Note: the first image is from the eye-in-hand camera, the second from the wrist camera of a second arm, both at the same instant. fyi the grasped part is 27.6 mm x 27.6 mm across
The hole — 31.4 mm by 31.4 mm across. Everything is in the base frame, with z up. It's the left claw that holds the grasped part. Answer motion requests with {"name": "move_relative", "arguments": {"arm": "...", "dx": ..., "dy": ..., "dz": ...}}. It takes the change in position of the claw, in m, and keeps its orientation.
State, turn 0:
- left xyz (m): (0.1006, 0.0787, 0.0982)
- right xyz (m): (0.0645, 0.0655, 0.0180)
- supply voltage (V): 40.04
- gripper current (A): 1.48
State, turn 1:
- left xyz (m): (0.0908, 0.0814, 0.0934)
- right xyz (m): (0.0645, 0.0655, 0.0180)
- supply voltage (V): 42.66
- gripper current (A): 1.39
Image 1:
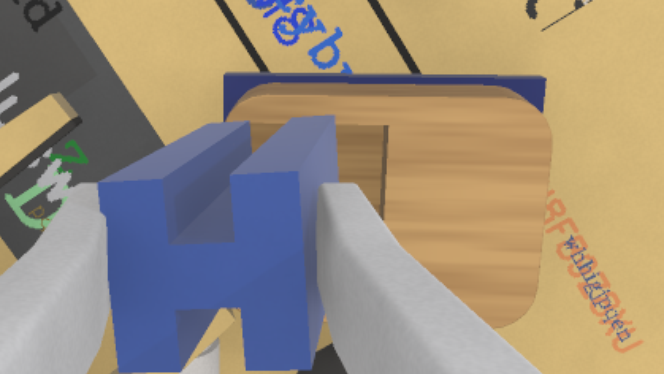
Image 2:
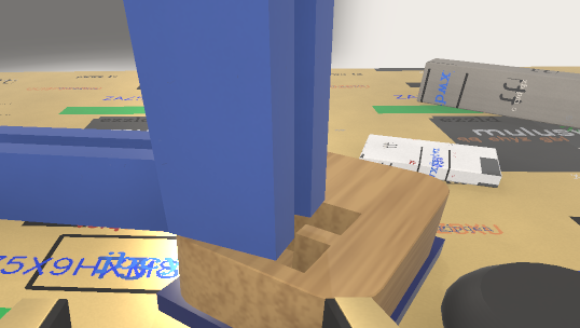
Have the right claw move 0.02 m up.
{"name": "move_relative", "arguments": {"arm": "right", "dx": 0.0000, "dy": 0.0000, "dz": 0.0200}}
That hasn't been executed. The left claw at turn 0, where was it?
(0.1006, 0.0787, 0.0982)
